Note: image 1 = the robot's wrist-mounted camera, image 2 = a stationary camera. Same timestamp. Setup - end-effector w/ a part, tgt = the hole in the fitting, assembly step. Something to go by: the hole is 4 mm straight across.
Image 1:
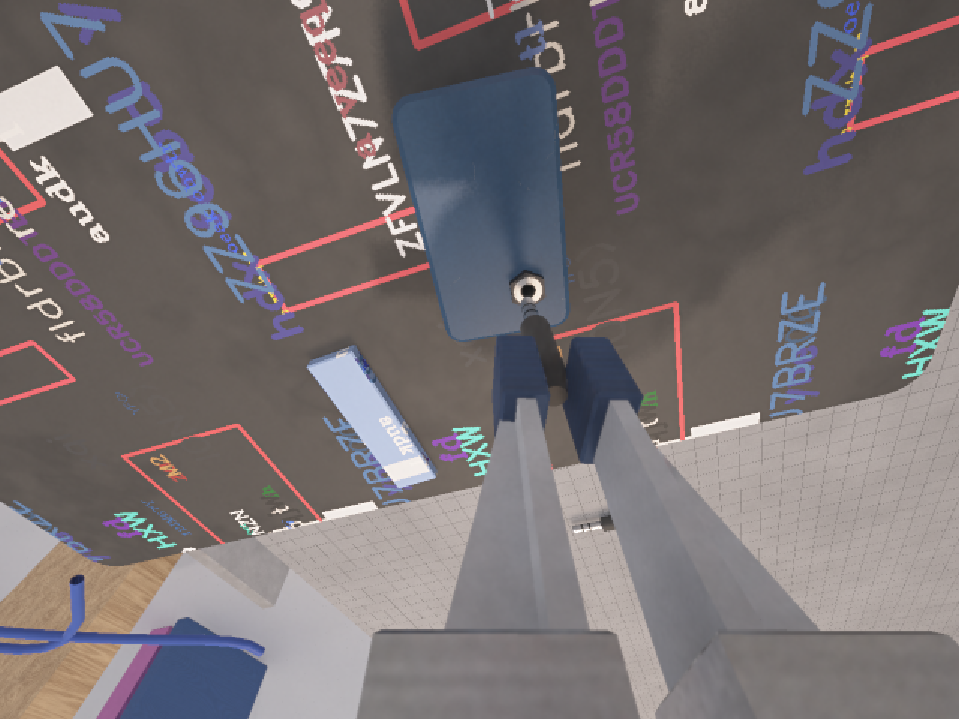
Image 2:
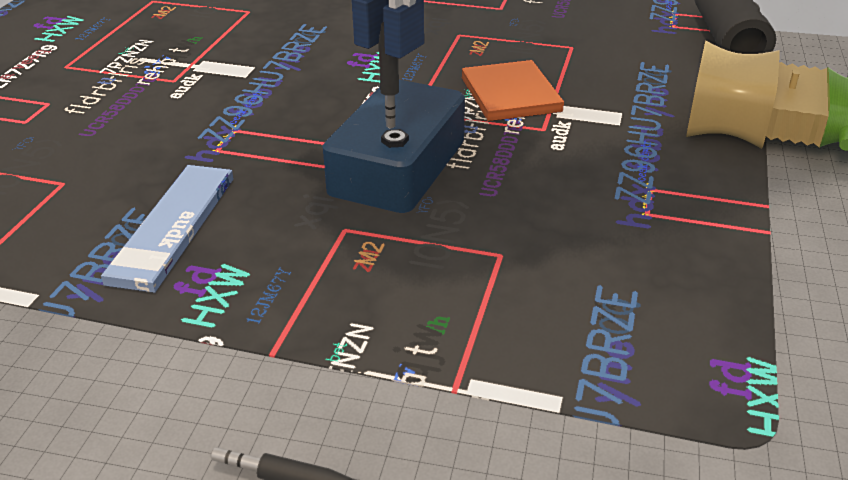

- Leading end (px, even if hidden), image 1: (527, 302)
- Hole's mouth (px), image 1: (528, 290)
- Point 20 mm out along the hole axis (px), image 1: (539, 326)
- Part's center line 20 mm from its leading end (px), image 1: (538, 341)
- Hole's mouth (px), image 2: (394, 135)
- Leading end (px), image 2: (390, 126)
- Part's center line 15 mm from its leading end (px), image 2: (389, 88)
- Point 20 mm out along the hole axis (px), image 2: (393, 85)
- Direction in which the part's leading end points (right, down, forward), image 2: [0.01, 0.80, 0.60]
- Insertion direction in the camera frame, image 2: [0.01, 0.80, 0.60]
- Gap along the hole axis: 4.1 mm
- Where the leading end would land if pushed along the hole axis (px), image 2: (391, 136)
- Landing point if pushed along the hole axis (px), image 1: (525, 295)

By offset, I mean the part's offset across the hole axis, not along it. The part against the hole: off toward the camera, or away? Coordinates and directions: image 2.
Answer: toward the camera

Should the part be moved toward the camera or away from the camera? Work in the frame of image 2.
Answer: away from the camera

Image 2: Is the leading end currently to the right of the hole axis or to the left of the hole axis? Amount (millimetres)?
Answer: Left, 1.3 mm

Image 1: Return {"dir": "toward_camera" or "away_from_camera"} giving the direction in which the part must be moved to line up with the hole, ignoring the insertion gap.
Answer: {"dir": "toward_camera"}

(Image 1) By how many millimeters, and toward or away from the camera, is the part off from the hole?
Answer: 1.1 mm away from the camera.
